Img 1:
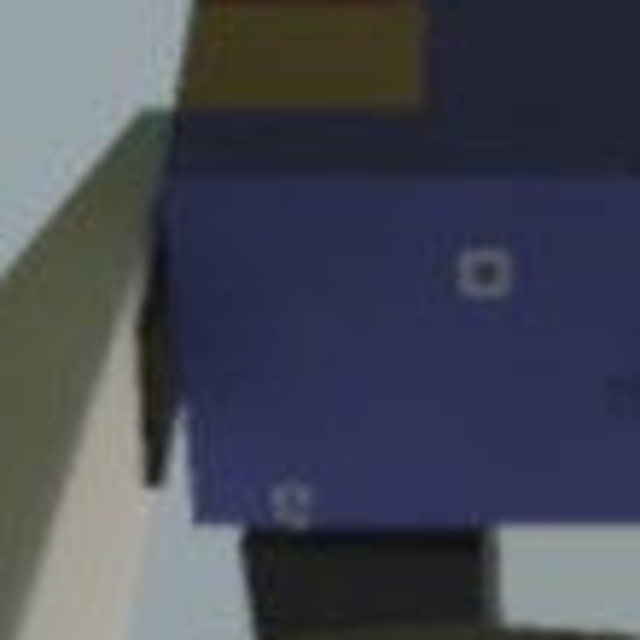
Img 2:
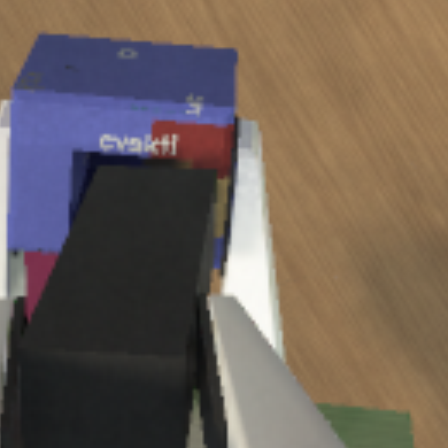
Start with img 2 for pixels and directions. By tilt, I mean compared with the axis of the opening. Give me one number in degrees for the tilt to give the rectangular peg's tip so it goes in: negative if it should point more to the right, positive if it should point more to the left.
+2.5°
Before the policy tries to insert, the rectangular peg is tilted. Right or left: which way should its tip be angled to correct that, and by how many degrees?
Left, 2.5 degrees
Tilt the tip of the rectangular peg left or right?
Left
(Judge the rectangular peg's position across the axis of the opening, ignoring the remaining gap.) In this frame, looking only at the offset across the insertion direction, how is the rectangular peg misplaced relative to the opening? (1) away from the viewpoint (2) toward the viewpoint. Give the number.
2
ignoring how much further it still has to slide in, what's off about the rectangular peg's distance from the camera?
it's too close
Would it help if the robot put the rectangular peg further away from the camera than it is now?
Yes
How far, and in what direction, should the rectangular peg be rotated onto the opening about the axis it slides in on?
4.0 degrees clockwise
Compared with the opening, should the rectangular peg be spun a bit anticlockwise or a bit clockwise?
clockwise
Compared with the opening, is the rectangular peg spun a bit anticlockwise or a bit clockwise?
anticlockwise
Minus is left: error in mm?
4.4 mm
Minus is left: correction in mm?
-4.4 mm
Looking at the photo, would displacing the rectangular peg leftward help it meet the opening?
Yes
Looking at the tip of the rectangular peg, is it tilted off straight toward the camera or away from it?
Away
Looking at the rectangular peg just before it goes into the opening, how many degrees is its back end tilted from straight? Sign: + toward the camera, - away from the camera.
+4.3°
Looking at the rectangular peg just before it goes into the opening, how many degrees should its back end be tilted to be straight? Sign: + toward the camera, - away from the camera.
-4.3°
